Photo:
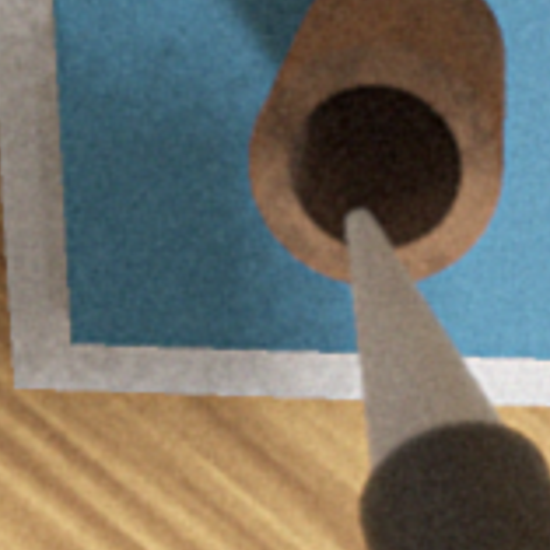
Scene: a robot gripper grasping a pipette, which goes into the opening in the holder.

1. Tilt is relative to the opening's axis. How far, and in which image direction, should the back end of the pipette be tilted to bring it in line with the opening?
18° to the left
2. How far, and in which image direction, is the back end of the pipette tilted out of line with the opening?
18° to the right
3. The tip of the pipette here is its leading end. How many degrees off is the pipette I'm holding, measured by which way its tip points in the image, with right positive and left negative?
-18°
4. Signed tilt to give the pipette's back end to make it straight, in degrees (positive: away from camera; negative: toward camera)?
-11°
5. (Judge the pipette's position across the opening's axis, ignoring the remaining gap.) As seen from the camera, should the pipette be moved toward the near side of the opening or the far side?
near
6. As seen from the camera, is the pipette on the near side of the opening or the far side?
far
